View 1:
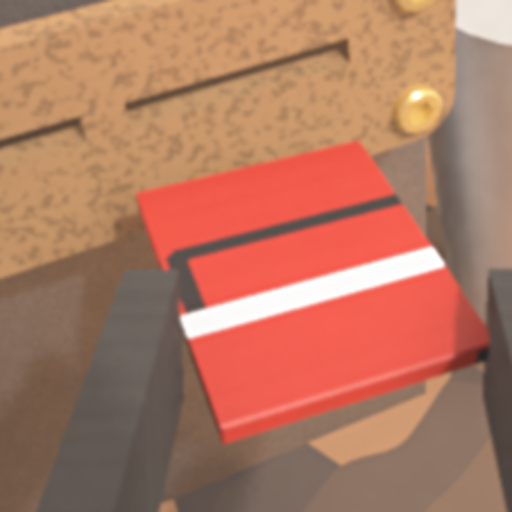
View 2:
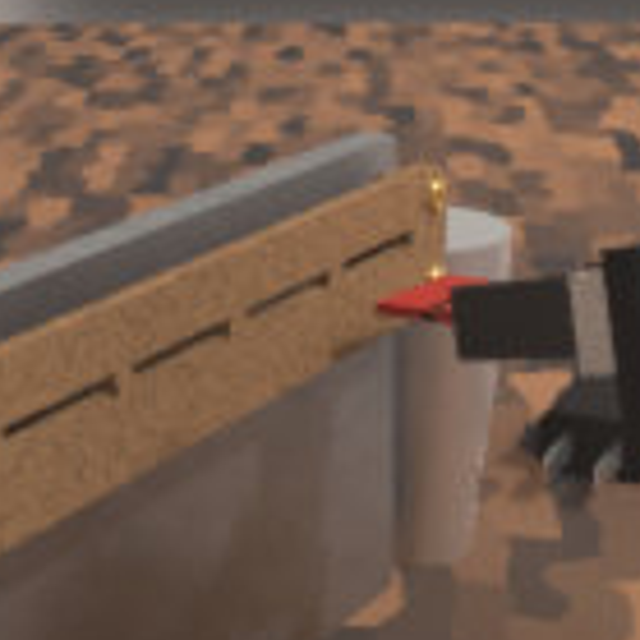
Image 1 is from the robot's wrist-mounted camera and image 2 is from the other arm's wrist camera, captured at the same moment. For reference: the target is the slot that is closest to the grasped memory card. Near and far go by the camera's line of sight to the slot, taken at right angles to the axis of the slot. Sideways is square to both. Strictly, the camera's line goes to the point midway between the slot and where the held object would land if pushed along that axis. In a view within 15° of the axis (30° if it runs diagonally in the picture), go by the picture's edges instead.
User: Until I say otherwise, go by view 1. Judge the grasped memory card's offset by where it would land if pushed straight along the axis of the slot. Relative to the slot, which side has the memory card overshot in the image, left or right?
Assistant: Left
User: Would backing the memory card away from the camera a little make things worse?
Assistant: Yes
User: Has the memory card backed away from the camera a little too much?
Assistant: Yes
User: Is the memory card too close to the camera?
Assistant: No.
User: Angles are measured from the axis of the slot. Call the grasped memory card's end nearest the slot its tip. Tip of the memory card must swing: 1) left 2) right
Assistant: 1
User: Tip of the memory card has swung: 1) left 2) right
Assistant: 2
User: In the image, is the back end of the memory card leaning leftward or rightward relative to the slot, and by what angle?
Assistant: Leftward, 2°
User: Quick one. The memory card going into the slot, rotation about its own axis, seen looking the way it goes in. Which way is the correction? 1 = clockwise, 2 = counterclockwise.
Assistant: 2
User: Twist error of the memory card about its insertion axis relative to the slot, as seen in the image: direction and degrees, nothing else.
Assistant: clockwise 3°
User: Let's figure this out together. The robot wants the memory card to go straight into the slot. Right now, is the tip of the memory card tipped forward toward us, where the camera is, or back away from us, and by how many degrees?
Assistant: Back away from us, 4 degrees.
